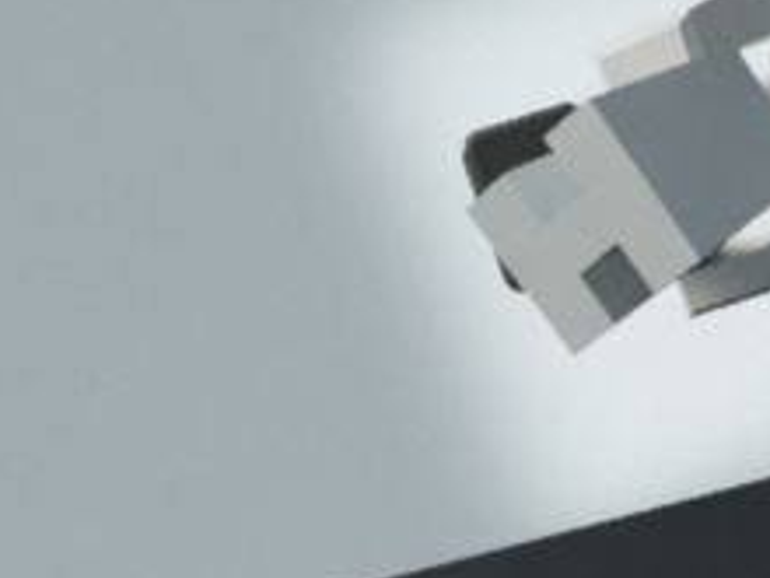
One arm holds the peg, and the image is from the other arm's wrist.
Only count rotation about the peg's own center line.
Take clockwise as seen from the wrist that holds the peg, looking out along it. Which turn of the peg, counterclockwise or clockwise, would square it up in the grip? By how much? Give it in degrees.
Counterclockwise, 17 deg
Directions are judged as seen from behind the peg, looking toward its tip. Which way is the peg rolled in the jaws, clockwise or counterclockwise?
Clockwise
